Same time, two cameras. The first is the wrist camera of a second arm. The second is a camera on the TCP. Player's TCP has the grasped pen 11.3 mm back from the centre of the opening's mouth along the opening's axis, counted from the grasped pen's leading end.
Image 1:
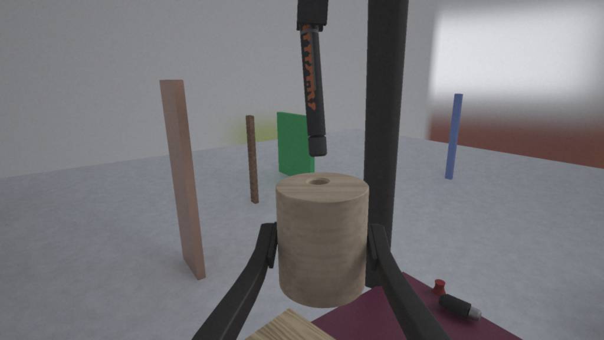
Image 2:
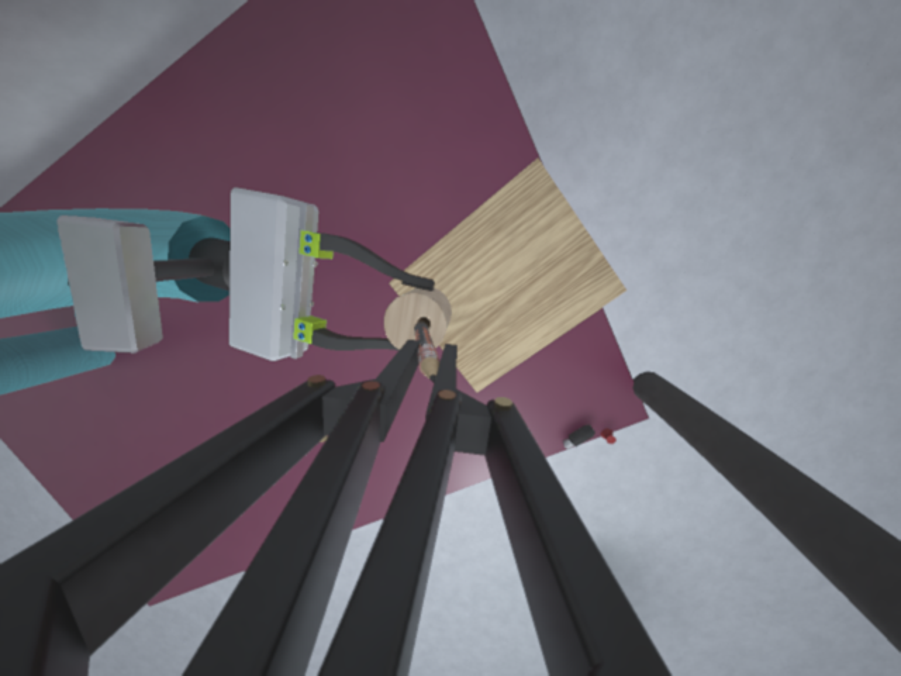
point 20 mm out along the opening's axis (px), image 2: [418, 331]
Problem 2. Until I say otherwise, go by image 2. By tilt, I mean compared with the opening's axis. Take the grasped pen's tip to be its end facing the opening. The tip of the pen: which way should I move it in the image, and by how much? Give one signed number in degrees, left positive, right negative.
-12°
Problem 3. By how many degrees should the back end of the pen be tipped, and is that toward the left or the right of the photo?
12°, toward the left.
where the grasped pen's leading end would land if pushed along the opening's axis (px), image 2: [423, 324]
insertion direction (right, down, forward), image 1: [0.02, 0.96, 0.27]
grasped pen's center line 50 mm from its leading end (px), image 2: [425, 348]
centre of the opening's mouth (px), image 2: [423, 323]
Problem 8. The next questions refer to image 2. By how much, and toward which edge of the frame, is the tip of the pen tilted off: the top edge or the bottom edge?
2° toward the bottom edge
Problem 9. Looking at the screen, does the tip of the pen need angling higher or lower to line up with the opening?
Higher
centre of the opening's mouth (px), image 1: [317, 180]
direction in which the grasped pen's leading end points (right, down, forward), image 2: [-0.14, -0.22, 0.97]
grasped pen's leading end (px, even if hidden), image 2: [420, 328]
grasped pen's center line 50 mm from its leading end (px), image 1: [309, 40]
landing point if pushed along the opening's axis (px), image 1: [318, 180]
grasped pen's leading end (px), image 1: [318, 156]
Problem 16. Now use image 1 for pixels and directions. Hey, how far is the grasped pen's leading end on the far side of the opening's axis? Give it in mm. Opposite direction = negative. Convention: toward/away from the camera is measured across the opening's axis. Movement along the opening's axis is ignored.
0.0
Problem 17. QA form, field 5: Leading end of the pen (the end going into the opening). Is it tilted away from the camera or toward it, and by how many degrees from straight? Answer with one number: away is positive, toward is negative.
-12°
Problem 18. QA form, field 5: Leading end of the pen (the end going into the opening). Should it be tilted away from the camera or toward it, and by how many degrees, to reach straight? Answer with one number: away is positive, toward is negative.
12°
